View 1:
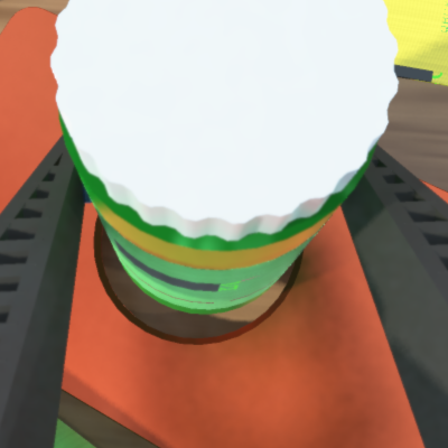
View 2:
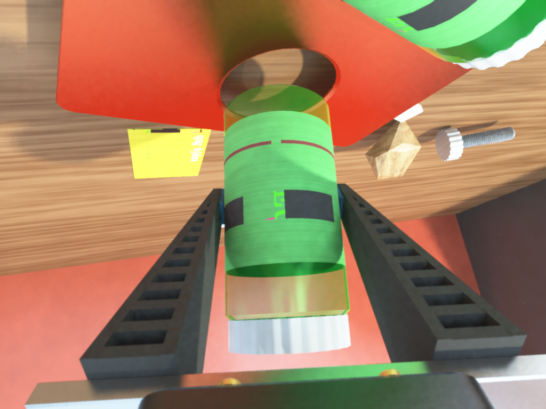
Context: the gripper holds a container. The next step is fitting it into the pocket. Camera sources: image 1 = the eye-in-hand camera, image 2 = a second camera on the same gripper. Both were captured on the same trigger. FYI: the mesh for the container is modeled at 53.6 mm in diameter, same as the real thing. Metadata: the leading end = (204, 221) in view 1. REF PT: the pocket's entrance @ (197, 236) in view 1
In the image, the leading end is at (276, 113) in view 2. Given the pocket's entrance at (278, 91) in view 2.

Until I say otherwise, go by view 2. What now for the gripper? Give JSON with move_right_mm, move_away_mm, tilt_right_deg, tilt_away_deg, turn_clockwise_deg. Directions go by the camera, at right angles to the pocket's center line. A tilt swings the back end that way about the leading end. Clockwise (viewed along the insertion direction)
{"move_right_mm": 3.6, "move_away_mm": -1.0, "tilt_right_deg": 7, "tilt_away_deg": 3, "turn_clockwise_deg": 0}
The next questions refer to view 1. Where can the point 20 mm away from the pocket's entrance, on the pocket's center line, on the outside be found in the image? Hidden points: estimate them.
(189, 220)
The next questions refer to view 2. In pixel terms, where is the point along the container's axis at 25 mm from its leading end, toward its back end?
(278, 158)
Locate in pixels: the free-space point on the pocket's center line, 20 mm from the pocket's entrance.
(285, 126)
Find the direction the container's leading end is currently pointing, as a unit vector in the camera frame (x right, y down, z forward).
[-0.05, -0.96, 0.29]
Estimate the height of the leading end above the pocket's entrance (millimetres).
11.5
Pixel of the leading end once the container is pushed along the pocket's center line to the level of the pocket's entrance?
(272, 94)
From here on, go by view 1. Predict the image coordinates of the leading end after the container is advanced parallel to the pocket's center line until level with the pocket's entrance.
(208, 230)
